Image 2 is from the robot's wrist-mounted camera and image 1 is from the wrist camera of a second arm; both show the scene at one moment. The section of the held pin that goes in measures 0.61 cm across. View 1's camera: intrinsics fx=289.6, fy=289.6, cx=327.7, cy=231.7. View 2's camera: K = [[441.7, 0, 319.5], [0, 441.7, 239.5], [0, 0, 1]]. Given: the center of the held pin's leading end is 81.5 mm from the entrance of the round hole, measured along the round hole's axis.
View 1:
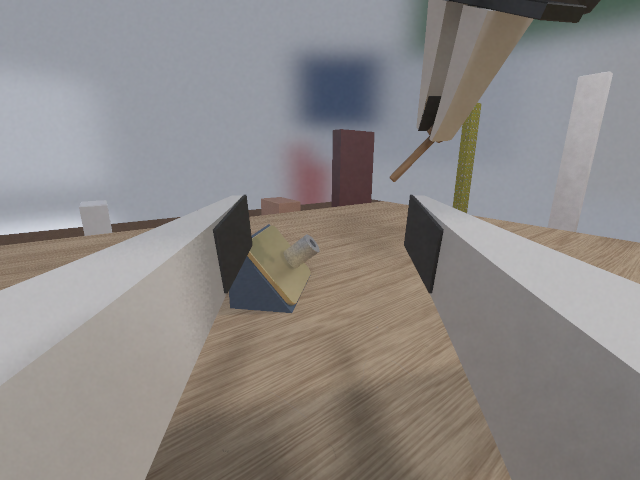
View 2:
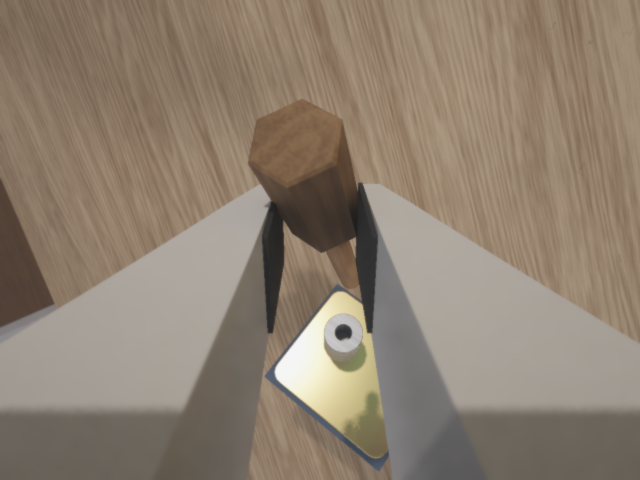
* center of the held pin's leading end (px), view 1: [391, 179]
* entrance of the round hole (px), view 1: [312, 243]
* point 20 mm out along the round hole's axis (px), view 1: [331, 229]
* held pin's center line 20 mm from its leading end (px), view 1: [410, 160]
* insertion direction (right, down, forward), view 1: [-0.78, 0.57, 0.25]
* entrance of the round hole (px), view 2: [343, 332]
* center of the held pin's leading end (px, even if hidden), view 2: [351, 279]
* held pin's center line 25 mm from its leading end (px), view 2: [339, 250]
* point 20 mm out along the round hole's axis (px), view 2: [345, 321]
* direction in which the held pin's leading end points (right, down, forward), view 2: [0.18, 0.36, 0.92]
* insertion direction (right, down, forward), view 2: [0.00, 0.42, 0.91]
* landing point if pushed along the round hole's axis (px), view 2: [339, 339]
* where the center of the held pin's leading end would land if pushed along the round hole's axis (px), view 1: [310, 240]
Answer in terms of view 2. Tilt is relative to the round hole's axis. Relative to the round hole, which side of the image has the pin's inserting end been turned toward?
Right
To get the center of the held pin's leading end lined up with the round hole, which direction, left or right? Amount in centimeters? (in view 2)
right, 0.18 cm
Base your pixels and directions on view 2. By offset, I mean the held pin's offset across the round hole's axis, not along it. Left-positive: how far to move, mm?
-1.8 mm
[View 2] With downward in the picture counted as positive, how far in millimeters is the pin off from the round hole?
+3.0 mm
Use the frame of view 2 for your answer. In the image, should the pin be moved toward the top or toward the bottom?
Top
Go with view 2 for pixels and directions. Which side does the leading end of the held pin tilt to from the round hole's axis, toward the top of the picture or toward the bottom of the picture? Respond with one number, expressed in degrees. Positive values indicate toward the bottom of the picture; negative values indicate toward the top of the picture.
-3
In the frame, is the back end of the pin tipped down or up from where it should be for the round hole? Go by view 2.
down
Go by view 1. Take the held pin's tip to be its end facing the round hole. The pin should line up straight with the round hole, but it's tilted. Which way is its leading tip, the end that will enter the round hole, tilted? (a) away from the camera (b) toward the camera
b
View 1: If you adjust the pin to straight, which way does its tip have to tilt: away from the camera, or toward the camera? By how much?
Away from the camera, 5 degrees
